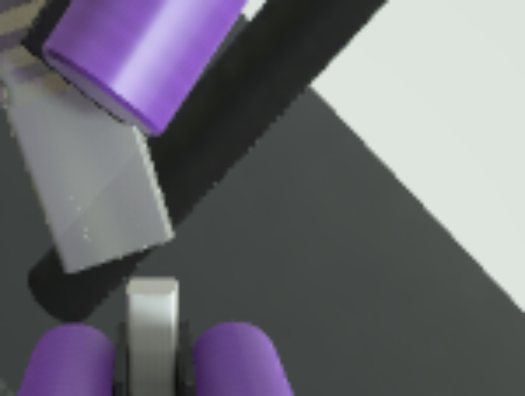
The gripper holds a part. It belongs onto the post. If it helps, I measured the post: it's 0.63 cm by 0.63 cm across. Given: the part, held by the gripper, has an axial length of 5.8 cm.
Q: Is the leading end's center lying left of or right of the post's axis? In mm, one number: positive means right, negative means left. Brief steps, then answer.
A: Leading end at [112, 233], post at [151, 286]
Gap along the axis ≈ 6.0 mm
Pushed straight on, it lands at [114, 275]
Its miss has a component of 36.3 px left
Scale that way ≈ 7.4 px/mm
Offset = 36.3 / 7.4 = 4.9 mm
=> -4.9
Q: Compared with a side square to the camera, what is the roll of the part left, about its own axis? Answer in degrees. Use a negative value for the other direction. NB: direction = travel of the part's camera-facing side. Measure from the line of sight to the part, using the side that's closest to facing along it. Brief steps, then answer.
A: Across its leading end, its midline runs from [59, 251] to [165, 215]
Square to the camera, that would run from [59, 251] to [165, 215]
So it's rolled about 0°
=> 0
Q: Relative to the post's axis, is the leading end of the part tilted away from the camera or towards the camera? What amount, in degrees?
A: Away, 8°
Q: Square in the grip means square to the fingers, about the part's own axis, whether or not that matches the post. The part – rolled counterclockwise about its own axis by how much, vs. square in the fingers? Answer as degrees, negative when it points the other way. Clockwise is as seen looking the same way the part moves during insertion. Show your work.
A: Across its leading end, its midline runs from [59, 251] to [165, 215]
Square in the fingers, that would run from [64, 258] to [159, 208]
So it's rolled about 20° clockwise
=> -20
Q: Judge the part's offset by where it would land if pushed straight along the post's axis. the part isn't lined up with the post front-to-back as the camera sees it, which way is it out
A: back, away from the camera
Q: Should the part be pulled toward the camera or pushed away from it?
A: pulled
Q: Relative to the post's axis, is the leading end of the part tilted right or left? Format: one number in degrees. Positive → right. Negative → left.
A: 15
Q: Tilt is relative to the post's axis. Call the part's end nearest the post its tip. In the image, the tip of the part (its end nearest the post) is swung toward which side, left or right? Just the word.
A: right
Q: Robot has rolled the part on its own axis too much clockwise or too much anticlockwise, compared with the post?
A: anticlockwise
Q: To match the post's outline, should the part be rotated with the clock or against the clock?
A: with
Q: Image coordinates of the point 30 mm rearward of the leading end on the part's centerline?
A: [38, 17]
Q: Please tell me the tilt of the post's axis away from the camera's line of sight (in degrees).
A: 69°
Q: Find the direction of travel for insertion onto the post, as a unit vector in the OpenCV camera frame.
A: [0.03, 0.89, 0.45]
